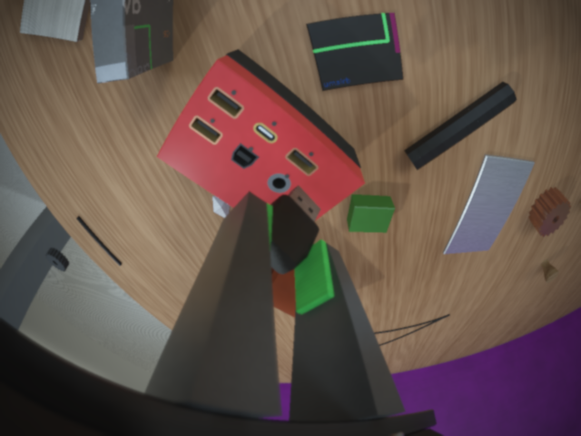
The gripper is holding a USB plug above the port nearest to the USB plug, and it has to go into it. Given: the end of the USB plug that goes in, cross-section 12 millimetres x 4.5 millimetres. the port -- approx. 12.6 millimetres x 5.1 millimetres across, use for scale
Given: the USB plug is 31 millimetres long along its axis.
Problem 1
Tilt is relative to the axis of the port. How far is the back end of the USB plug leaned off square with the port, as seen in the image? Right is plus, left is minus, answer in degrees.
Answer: -17°
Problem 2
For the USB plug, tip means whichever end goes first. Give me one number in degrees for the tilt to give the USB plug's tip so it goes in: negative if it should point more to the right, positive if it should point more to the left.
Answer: +17°
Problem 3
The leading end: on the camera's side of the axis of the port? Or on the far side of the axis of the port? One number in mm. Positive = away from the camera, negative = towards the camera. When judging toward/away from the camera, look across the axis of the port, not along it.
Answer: 3.9
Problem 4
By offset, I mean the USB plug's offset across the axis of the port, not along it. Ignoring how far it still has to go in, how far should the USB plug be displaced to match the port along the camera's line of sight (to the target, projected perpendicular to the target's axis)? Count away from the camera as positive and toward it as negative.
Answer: -3.9 mm
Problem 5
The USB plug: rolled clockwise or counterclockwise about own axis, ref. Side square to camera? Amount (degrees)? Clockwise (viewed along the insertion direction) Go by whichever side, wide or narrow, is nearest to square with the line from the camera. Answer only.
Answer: 18° clockwise
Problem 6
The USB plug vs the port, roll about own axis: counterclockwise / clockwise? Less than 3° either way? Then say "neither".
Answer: neither
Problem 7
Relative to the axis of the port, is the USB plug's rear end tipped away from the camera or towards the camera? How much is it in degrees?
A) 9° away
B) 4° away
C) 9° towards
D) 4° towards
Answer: C
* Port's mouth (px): (302, 162)
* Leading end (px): (305, 200)
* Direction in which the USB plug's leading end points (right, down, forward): [0.34, -0.53, 0.78]
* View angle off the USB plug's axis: 34°
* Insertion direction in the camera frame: [0.04, -0.67, 0.74]
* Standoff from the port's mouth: 20.5 mm
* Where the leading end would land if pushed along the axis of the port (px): (305, 170)
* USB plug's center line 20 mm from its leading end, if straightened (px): (306, 241)
